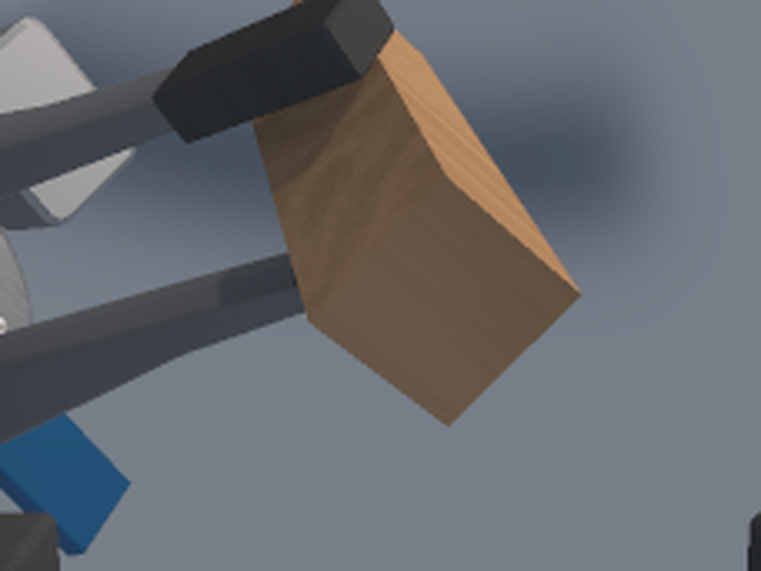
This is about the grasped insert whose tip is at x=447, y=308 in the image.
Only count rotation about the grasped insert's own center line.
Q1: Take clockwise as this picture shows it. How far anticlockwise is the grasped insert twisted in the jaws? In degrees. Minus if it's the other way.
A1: 14

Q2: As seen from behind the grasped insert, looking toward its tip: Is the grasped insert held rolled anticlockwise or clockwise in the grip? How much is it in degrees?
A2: Clockwise, 14 deg

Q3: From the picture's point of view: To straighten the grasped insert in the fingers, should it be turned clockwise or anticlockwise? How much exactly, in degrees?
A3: Clockwise, 14 deg
